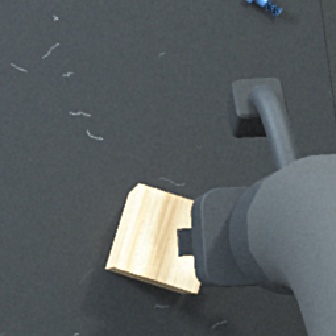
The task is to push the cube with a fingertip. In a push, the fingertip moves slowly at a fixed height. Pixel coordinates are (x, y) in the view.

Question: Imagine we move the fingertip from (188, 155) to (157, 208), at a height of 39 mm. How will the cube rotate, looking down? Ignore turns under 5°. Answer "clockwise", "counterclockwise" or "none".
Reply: counterclockwise
